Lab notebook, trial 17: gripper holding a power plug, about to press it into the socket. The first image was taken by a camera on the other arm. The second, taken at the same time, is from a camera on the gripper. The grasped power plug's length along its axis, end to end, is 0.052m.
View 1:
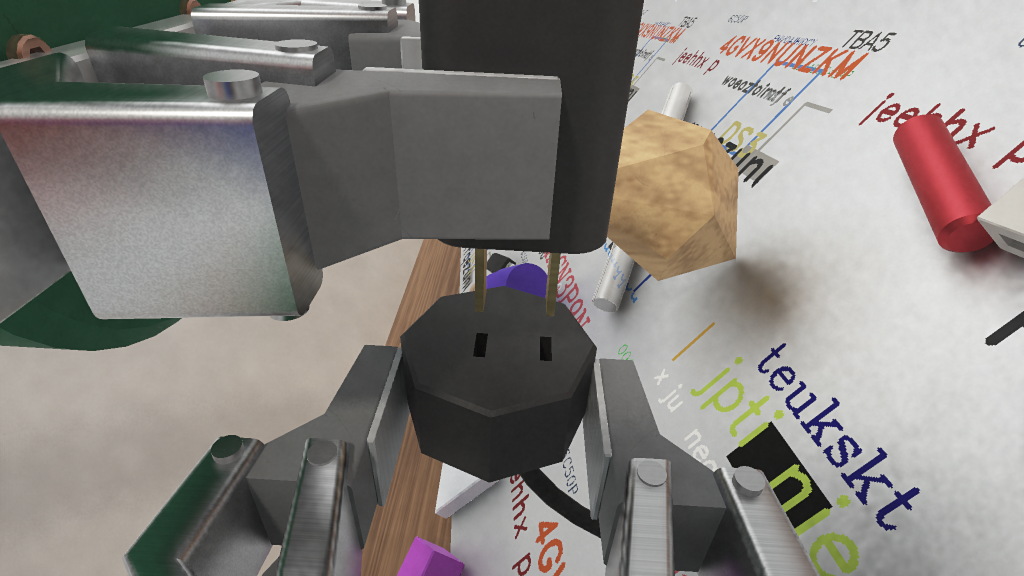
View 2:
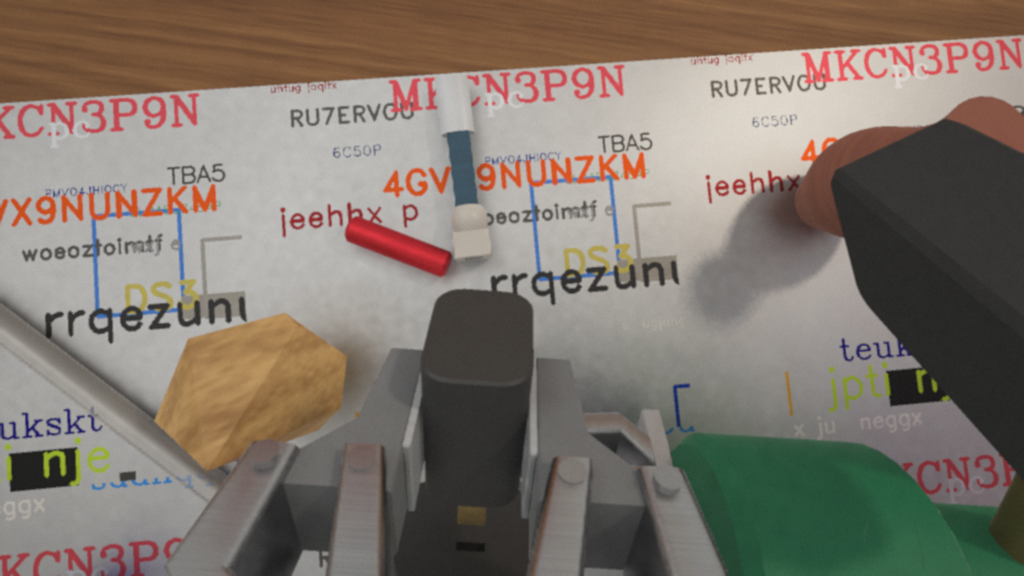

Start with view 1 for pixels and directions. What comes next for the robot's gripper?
It's lined up and straight, so push it straight in.
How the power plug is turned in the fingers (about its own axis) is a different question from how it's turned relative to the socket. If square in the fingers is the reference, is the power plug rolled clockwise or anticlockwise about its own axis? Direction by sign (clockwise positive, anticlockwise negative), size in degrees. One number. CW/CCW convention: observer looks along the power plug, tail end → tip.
0
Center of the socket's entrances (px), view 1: [513, 346]
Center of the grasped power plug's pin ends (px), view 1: [515, 305]
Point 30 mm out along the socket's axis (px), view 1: [520, 206]
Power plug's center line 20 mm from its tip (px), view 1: [520, 206]
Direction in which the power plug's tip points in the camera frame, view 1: [-0.04, 0.82, 0.57]
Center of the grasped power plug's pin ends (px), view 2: [473, 498]
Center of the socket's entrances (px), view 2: [472, 522]
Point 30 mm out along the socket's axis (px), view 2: [476, 443]
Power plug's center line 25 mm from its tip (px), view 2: [476, 428]
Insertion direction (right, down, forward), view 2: [-0.07, 0.83, 0.56]
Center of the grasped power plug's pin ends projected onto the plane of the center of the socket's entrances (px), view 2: [472, 522]
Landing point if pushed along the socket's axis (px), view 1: [513, 346]
